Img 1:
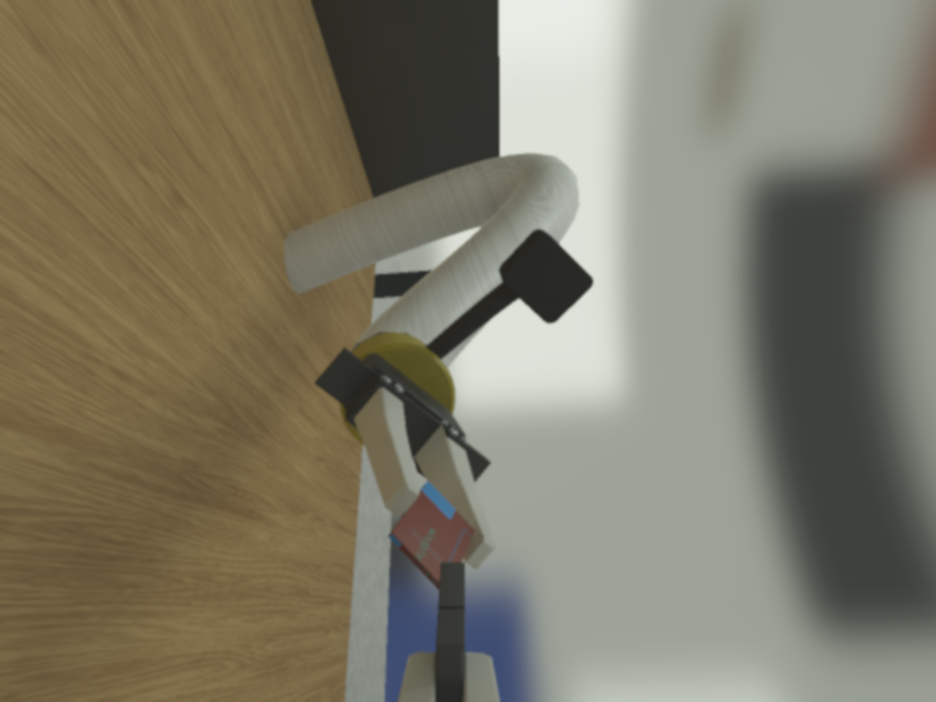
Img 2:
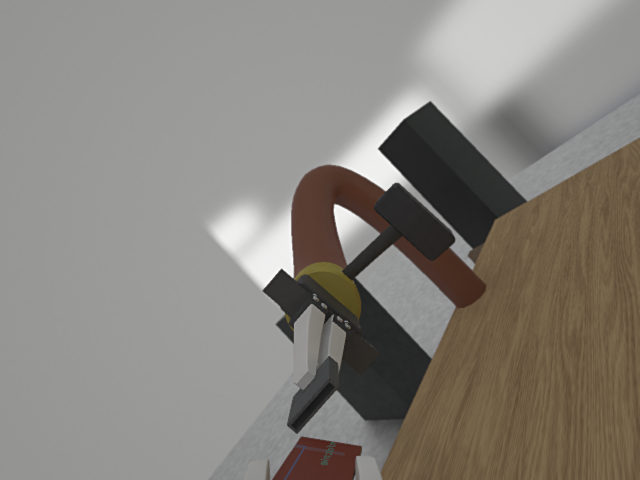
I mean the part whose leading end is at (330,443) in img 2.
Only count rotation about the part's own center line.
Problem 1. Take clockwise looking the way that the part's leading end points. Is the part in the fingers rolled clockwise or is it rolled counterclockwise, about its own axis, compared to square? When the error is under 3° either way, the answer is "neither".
neither
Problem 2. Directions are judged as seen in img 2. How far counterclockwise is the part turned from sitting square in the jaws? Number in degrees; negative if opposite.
-1
